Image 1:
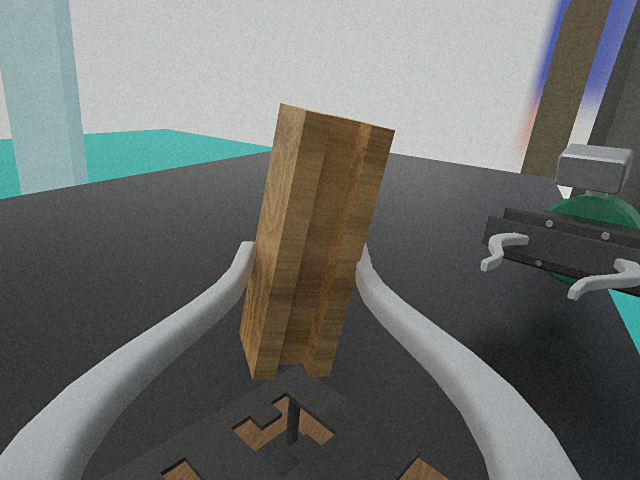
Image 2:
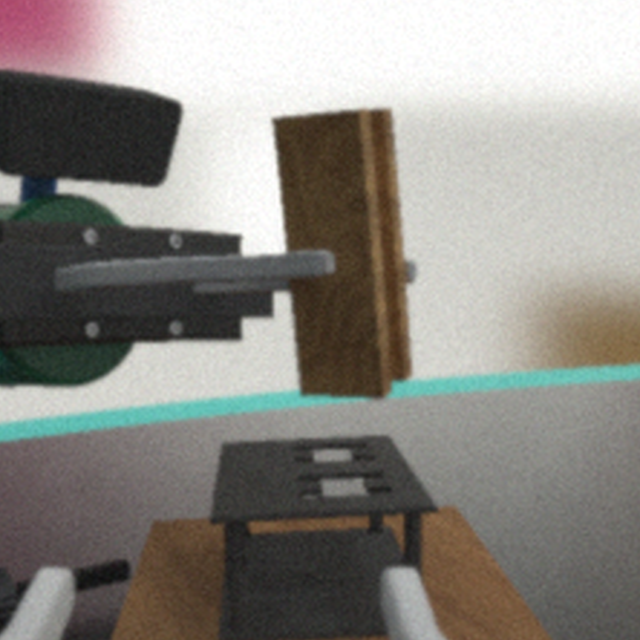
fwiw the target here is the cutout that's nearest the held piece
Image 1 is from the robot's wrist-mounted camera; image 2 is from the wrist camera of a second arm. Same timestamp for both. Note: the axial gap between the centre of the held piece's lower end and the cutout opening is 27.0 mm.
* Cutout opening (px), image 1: x=284, y=429
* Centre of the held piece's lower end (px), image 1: x=282, y=353
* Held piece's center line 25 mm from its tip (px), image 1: x=298, y=281
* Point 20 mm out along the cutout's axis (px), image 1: x=288, y=380
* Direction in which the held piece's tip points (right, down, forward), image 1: [-0.21, 0.93, 0.31]
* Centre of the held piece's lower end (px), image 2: x=357, y=385
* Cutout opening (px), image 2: x=343, y=483
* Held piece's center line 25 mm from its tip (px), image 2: x=349, y=293
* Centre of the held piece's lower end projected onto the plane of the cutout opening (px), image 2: x=360, y=483
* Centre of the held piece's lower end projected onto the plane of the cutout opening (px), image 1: x=277, y=420
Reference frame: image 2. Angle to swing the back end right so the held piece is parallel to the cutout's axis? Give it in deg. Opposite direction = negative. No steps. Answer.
3
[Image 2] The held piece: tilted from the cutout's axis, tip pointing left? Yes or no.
No
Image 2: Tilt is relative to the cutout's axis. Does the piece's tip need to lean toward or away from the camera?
It needs to lean toward the camera.
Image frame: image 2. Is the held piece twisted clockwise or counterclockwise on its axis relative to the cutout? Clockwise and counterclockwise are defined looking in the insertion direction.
Clockwise
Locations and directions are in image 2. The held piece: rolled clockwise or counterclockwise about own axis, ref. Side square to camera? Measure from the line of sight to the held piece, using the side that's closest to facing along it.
Clockwise
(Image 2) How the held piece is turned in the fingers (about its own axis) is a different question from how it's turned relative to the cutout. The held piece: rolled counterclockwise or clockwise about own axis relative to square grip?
Counterclockwise
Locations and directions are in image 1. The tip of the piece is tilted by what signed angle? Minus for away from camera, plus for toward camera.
+2°
